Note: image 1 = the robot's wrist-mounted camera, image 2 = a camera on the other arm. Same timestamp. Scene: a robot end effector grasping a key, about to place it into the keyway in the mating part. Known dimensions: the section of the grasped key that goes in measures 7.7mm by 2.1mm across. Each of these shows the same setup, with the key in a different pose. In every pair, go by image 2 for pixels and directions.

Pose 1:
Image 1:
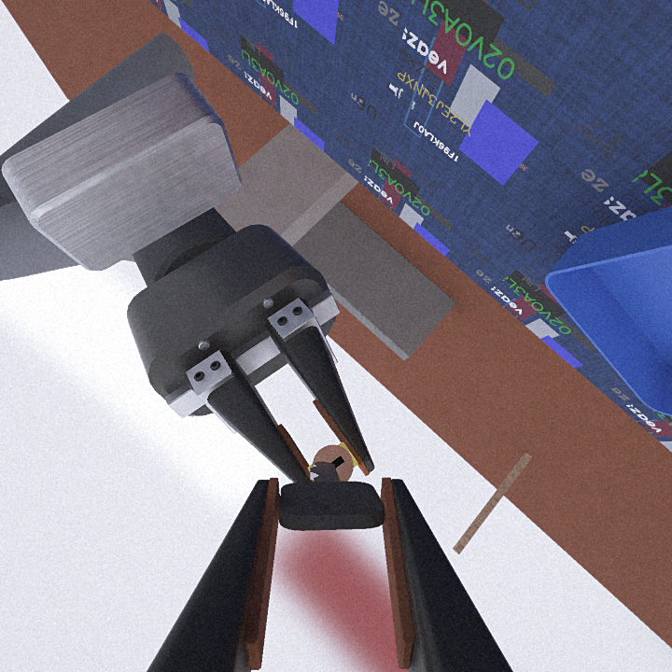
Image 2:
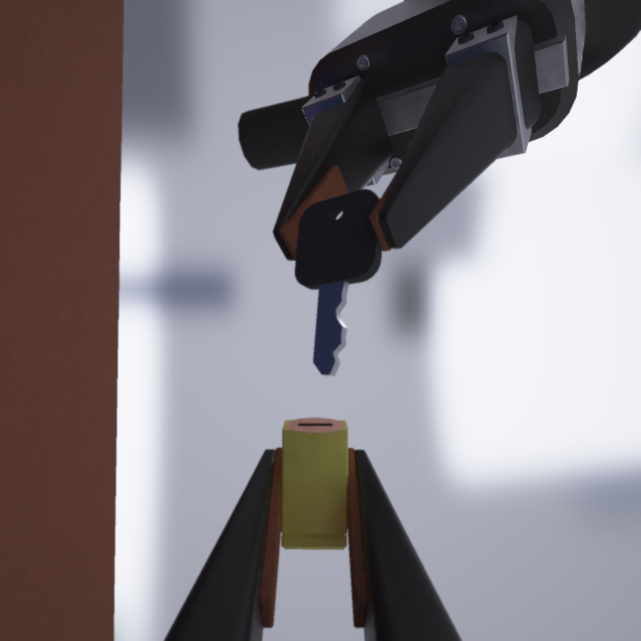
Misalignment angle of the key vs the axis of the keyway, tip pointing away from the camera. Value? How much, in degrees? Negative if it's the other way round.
-17

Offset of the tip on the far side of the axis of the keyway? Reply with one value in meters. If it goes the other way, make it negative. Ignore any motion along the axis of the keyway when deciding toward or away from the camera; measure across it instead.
-0.002

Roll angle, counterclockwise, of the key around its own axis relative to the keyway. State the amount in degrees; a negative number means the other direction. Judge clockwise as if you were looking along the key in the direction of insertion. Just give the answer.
-35
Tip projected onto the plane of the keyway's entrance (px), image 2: [327, 427]
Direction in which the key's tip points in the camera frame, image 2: [-0.07, 0.96, -0.27]

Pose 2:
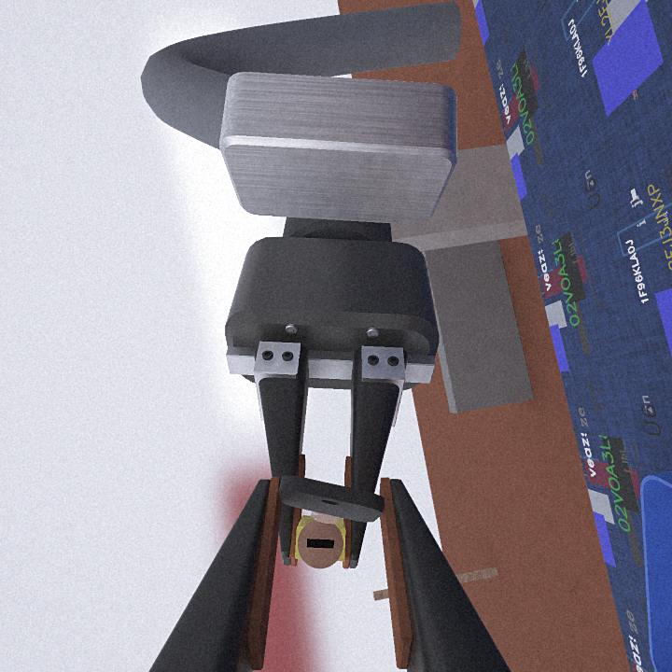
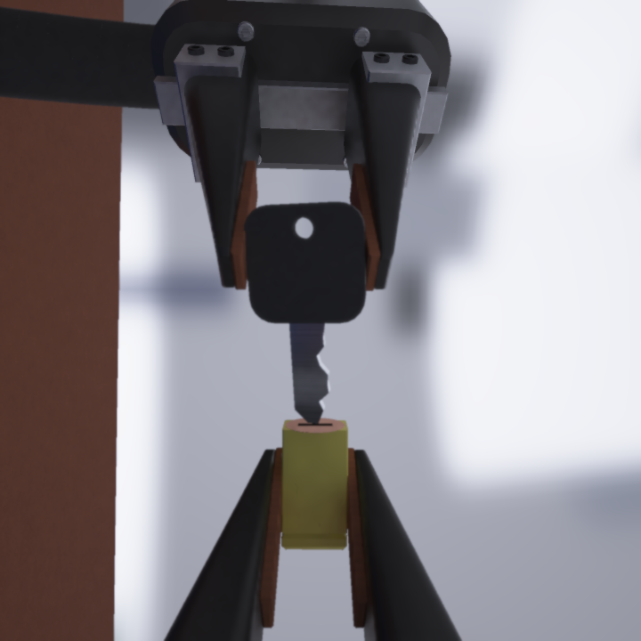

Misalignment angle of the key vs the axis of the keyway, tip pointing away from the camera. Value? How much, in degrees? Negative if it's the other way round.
14

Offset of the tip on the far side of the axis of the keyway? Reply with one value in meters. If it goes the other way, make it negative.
-0.007

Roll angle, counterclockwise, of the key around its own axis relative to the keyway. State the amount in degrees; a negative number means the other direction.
-9
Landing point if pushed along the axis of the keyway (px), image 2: [313, 433]
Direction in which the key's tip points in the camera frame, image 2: [0.04, 0.97, 0.25]

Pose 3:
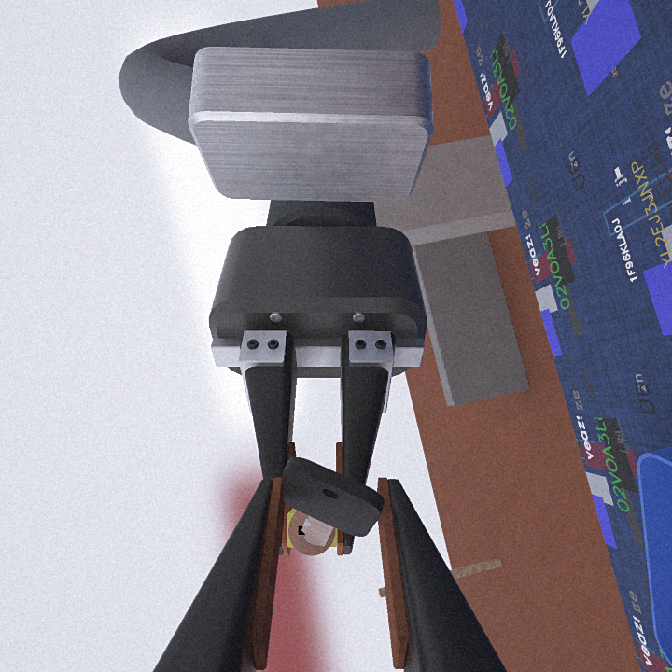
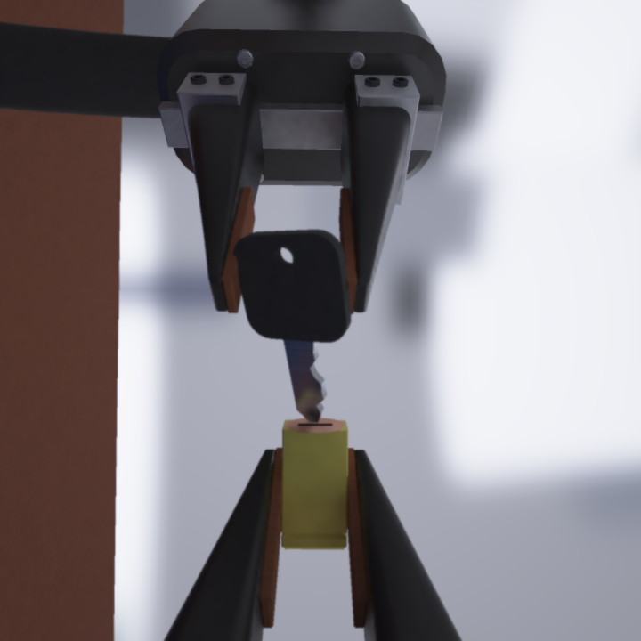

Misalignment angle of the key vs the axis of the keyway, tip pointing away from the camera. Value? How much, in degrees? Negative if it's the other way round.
24

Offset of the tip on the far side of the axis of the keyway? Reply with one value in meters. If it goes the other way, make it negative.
0.003

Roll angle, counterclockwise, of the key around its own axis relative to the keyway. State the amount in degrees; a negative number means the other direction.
-24
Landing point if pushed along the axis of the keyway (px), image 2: [315, 422]
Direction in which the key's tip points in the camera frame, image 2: [0.13, 0.90, 0.42]

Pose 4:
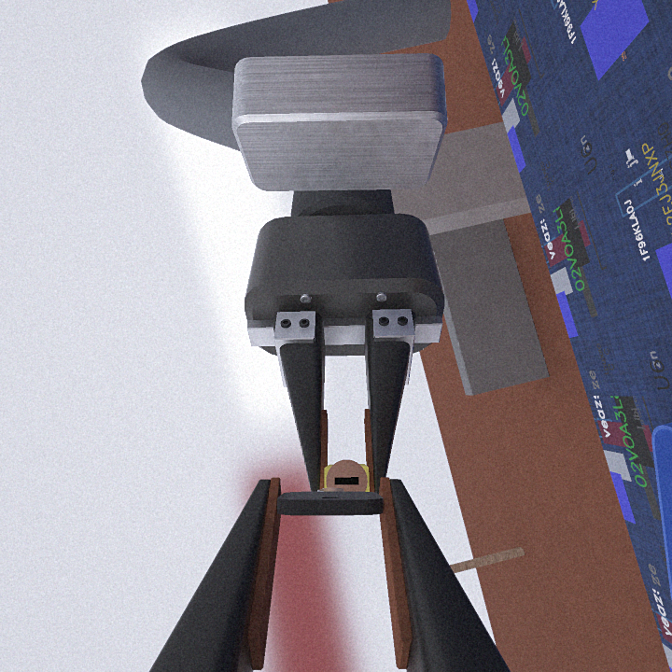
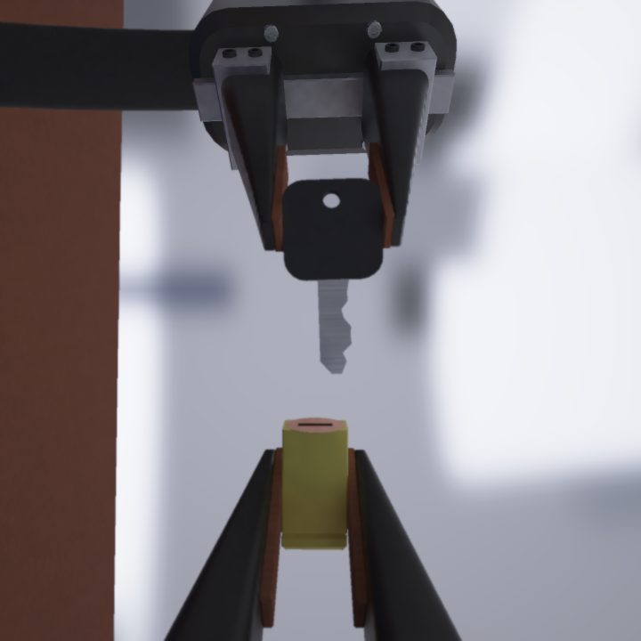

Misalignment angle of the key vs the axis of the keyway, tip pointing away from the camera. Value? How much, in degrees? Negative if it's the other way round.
1

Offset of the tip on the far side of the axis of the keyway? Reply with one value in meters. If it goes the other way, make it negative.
0.002

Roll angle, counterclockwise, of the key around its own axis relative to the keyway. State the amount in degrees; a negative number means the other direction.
-1
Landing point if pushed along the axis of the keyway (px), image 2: [336, 422]
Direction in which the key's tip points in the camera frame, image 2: [0.03, 1.00, 0.03]

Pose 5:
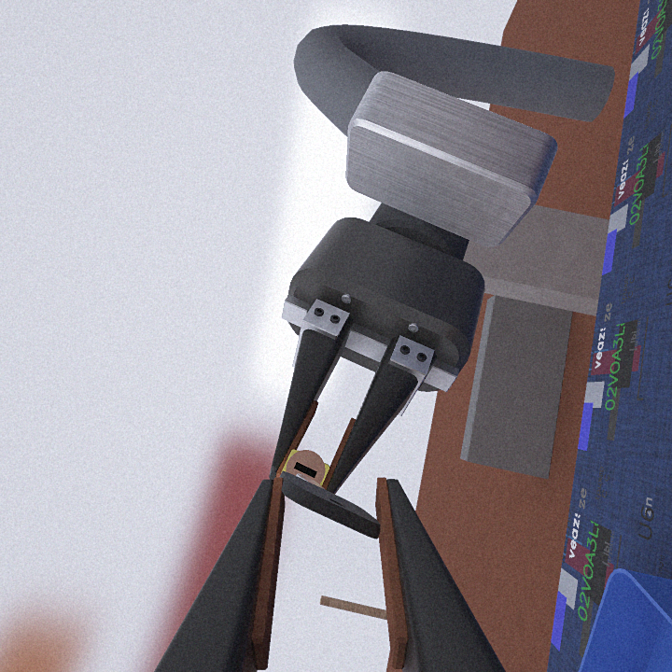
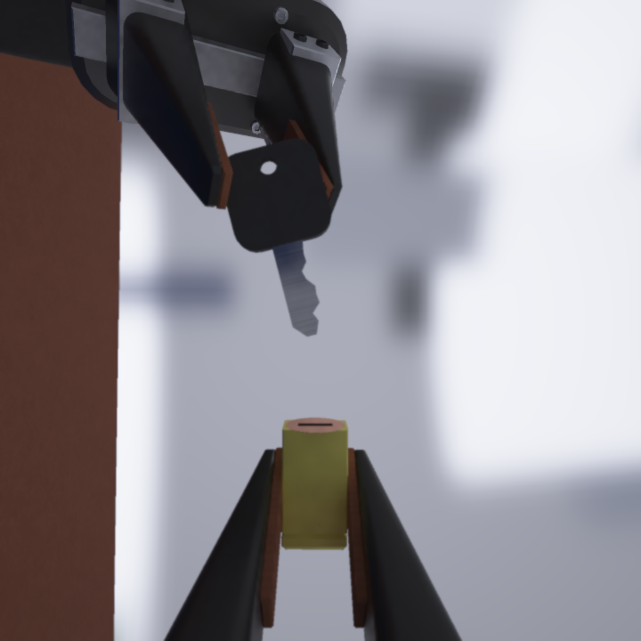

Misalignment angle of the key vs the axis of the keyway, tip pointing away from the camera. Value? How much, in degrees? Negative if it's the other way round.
-1

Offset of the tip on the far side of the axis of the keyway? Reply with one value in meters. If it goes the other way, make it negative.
0.002

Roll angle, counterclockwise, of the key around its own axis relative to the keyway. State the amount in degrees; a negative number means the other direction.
-1
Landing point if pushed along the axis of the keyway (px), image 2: [311, 423]
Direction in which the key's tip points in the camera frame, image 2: [0.25, 0.97, 0.00]
